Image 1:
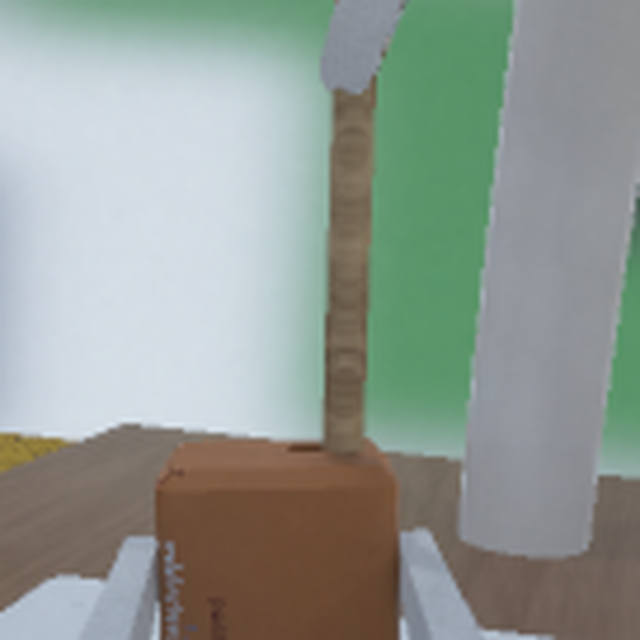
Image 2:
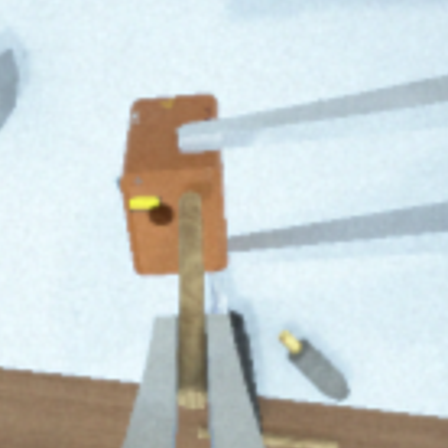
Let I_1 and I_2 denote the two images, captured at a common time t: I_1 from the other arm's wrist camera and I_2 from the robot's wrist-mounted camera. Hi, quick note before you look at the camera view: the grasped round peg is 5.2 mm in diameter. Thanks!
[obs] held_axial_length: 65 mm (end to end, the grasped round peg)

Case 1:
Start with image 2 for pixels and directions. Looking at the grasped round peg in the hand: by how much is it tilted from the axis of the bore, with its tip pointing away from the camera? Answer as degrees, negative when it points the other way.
2

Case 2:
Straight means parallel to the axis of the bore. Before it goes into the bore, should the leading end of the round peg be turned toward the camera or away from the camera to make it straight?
toward

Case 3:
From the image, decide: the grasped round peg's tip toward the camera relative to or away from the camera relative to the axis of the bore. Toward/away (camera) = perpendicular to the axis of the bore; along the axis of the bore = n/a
toward

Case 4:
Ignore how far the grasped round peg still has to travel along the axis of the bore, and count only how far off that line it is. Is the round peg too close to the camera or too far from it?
Too close
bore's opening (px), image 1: (310, 448)
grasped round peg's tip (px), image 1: (342, 452)
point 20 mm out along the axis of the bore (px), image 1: (308, 295)
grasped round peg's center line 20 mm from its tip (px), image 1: (347, 293)
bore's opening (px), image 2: (161, 214)
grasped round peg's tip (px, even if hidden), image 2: (190, 200)
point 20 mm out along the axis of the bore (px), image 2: (158, 266)
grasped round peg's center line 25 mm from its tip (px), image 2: (190, 262)
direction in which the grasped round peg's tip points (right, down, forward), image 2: [0.00, -0.56, 0.83]
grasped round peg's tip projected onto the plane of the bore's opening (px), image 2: (190, 198)
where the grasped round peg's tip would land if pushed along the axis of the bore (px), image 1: (342, 457)

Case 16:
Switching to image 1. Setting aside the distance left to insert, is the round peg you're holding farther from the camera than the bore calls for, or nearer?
Nearer

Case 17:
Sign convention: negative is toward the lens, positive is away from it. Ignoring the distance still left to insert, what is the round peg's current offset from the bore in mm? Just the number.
-7

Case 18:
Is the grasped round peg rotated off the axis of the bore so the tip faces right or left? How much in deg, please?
2 deg left

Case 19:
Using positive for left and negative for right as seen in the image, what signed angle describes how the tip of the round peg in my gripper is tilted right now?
2°
